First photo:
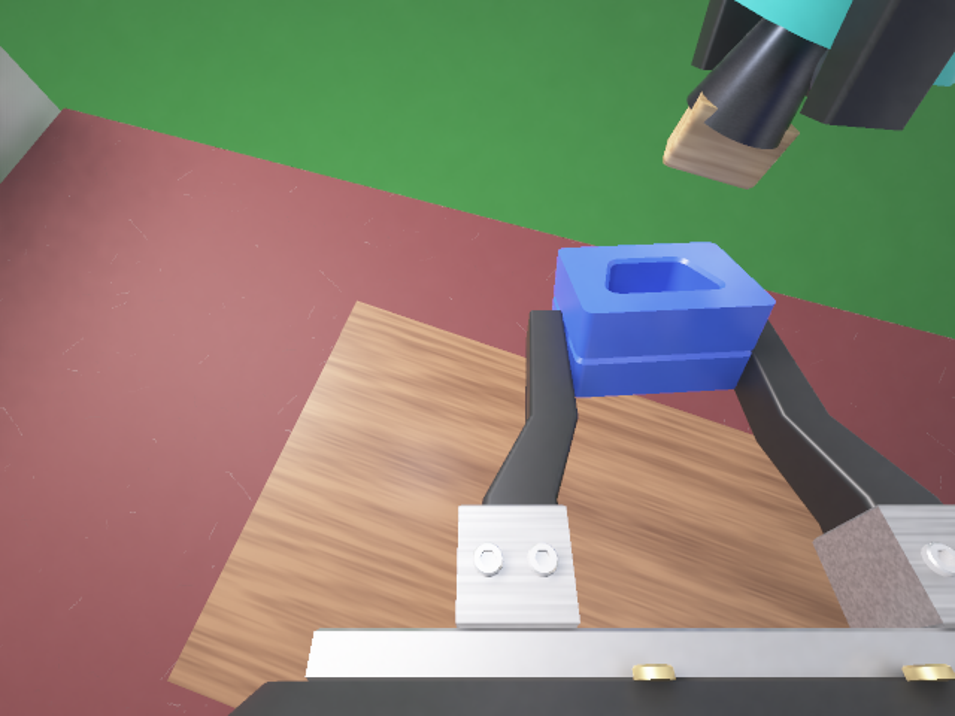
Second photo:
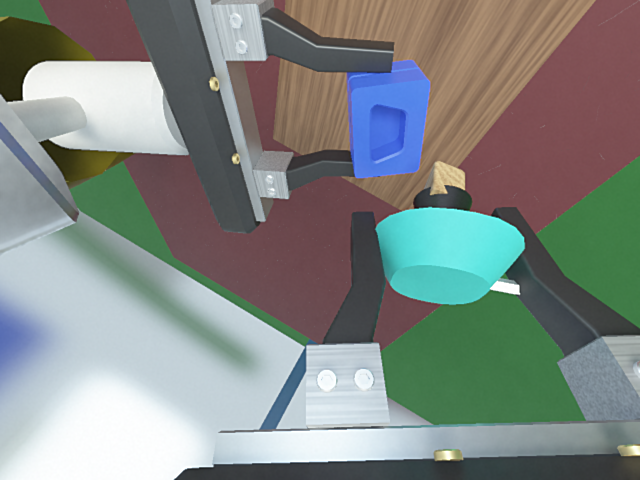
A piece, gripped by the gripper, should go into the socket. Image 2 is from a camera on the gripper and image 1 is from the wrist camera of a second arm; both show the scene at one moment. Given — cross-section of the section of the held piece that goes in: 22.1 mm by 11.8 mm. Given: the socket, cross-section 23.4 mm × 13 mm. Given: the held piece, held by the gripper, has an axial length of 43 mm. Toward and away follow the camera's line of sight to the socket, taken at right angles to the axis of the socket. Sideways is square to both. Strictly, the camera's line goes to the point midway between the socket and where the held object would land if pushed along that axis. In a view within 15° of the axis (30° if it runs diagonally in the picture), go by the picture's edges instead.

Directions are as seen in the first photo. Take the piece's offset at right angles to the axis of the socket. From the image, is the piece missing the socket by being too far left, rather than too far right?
No

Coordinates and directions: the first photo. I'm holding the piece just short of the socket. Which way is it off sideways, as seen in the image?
Right.

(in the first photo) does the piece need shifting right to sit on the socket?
no

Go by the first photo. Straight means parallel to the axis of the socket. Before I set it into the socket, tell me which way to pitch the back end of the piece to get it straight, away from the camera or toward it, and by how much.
Away from the camera by 8°

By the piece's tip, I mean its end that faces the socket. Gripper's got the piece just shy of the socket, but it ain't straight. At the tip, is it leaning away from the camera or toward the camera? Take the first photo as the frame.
Away

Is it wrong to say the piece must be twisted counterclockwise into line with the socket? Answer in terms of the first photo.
No

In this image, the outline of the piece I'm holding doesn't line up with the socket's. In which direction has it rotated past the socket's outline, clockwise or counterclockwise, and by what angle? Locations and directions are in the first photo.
Clockwise, 5°.

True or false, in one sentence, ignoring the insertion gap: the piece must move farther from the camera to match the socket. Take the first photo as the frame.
False, it must not move farther from the camera.

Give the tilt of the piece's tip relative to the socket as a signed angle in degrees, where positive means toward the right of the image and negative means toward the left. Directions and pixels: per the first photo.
-20°
